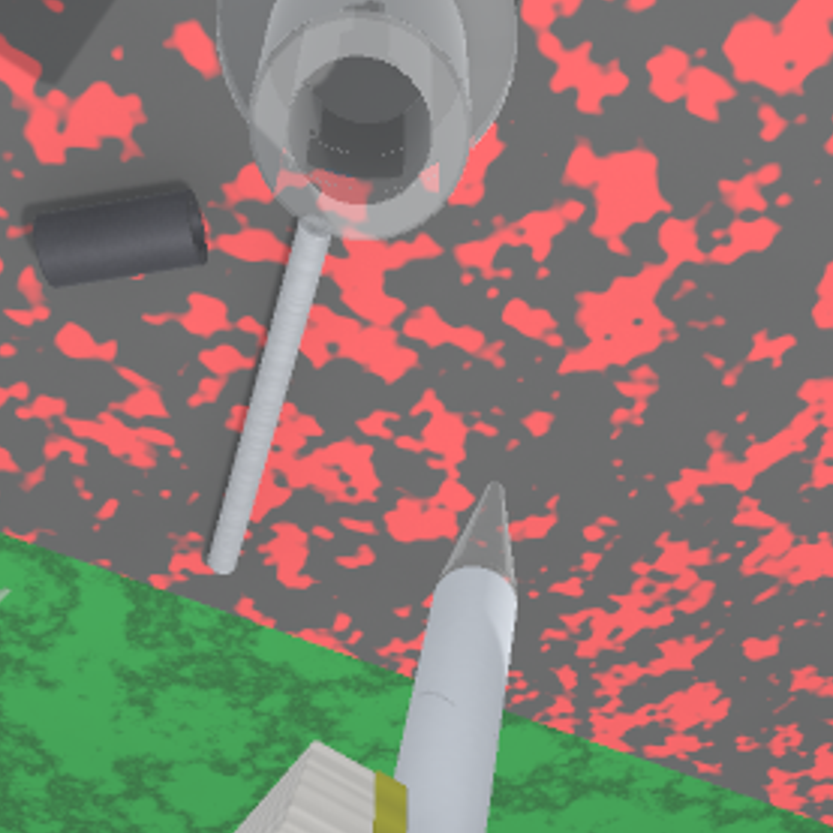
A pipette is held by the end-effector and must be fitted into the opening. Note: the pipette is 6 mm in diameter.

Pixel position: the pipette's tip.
[495, 487]

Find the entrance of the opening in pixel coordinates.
[359, 132]

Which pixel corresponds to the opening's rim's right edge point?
[431, 132]

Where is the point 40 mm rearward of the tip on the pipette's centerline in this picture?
[443, 778]

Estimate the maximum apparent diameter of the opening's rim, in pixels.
150 px

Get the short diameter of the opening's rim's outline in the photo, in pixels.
142 px

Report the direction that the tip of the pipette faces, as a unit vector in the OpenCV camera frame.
[0.10, -0.62, 0.78]

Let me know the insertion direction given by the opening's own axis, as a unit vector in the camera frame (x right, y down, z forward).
[-0.02, -0.66, 0.75]

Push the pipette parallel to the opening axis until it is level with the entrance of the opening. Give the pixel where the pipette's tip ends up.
[494, 480]

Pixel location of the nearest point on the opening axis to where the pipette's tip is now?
[359, 138]

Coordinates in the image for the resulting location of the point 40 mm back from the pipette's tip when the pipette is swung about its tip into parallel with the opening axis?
[516, 805]

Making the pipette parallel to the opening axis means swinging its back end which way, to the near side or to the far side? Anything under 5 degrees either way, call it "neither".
neither

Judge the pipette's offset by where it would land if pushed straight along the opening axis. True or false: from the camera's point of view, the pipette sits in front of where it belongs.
False

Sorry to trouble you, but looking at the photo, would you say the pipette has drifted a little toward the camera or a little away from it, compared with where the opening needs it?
away

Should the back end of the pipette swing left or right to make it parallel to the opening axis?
right

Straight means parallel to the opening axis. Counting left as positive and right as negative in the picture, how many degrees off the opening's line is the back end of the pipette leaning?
6.6°

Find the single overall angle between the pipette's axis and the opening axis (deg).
7.2 degrees
